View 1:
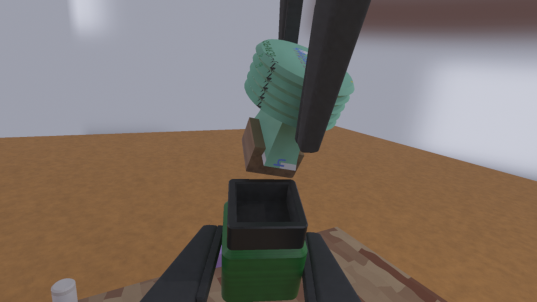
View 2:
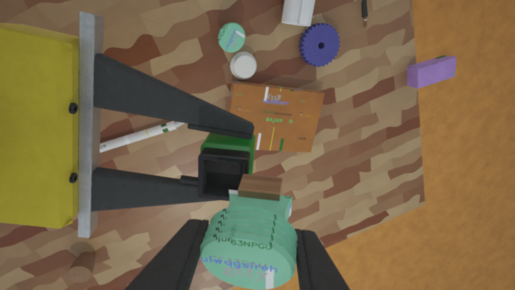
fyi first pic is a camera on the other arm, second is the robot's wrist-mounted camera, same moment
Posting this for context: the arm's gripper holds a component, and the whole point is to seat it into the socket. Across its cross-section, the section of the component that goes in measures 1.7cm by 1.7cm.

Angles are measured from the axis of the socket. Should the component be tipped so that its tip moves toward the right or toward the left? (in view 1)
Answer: Its tip should move toward the right.
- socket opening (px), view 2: (222, 179)
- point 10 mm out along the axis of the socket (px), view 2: (218, 190)
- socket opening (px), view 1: (265, 200)
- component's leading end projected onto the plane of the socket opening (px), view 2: (263, 186)
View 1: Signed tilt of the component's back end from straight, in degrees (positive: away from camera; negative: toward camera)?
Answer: -5°
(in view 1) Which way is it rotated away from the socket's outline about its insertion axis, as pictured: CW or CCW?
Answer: CCW
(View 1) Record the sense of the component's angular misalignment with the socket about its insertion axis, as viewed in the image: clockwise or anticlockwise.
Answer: anticlockwise
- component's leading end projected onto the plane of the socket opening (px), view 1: (264, 166)
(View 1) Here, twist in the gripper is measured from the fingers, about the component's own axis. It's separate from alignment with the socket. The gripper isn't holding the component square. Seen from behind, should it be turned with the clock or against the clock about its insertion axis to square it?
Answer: It should be turned with the clock.
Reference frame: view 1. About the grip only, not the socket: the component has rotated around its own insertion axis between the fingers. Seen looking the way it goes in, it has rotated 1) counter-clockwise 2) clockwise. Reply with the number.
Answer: 1
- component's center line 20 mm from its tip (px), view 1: (285, 112)
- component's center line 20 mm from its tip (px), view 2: (254, 224)
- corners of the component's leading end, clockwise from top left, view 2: (244, 173), (281, 177), (280, 204), (246, 200)
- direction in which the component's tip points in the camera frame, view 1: [-0.32, 0.76, 0.56]
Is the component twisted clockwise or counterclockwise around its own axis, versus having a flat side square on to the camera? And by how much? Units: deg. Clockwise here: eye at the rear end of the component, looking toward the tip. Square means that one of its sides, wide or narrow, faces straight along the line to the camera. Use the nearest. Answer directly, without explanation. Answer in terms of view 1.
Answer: 23° counterclockwise
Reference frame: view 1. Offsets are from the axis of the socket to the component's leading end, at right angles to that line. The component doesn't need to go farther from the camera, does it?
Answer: No, it doesn't.
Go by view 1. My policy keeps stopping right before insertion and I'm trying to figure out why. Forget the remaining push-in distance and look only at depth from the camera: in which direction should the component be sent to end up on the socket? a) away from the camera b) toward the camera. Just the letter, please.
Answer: b
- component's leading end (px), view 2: (263, 189)
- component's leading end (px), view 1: (265, 159)
